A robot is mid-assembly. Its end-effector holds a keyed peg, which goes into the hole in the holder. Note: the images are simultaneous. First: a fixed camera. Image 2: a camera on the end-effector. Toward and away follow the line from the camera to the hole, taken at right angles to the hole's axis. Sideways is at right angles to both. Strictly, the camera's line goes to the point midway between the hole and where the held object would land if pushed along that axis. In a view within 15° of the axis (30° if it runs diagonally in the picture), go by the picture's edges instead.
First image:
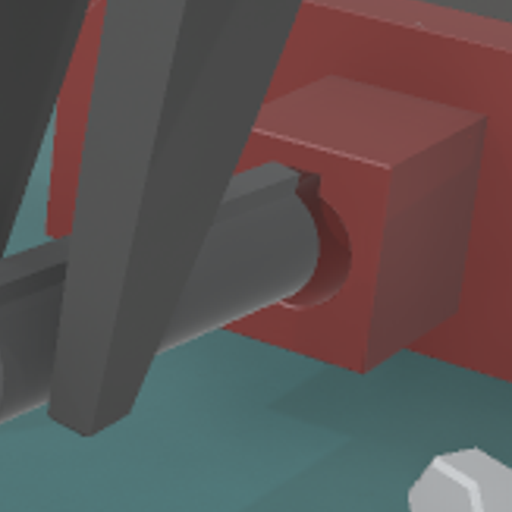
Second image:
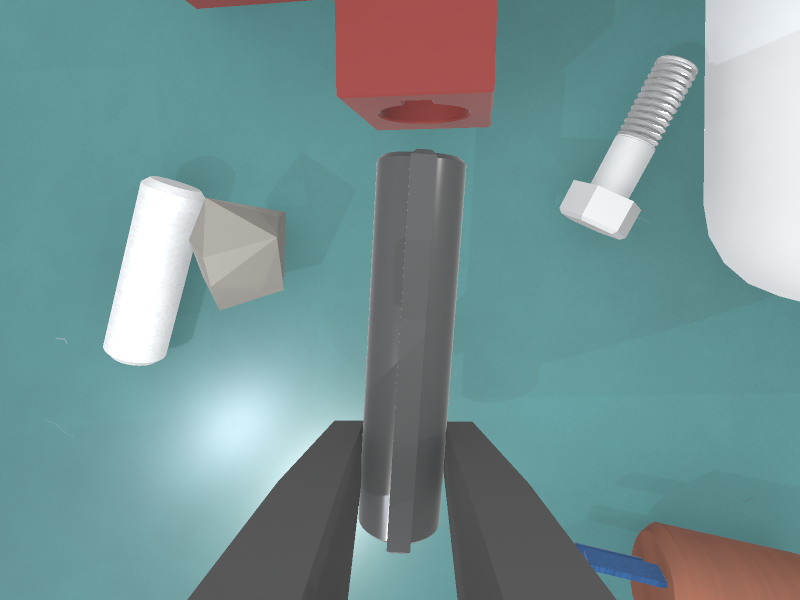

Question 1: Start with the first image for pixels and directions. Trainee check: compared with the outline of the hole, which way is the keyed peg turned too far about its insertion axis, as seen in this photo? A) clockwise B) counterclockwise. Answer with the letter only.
A

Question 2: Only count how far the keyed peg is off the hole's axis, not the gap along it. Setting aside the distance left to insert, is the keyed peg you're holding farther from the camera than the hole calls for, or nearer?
Nearer

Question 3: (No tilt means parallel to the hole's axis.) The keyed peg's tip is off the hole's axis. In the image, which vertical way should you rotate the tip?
Up

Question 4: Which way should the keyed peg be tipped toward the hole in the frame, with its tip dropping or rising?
rising

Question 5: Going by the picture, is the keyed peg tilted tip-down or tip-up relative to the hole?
tip-down

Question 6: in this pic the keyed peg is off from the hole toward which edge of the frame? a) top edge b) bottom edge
a

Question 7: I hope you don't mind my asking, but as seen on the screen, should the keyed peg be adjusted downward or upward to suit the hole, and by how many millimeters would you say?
Downward, 3.1 mm

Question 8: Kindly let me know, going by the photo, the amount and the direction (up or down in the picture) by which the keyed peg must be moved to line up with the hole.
Down, 3.1 mm
